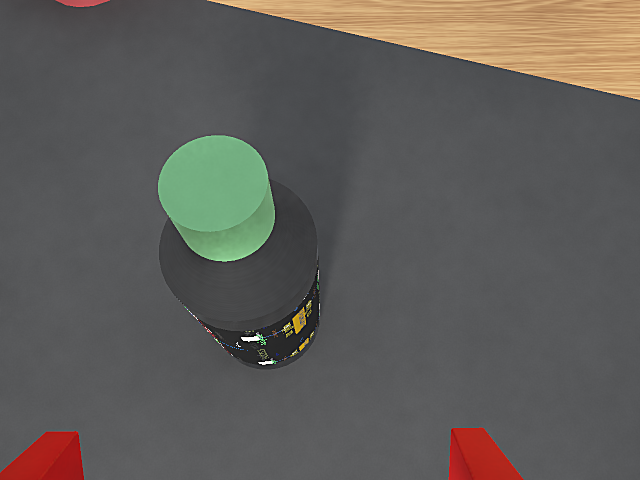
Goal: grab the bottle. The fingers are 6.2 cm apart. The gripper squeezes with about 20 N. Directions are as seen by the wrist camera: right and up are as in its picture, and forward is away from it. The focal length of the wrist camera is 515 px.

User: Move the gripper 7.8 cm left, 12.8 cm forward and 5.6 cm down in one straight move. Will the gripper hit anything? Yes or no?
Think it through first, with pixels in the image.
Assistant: Path of the gripper's tip: (265, 458) to (112, 461)
Height above the table: 16.0 cm to 2.0 cm
Nothing is in the way.
Answer: No
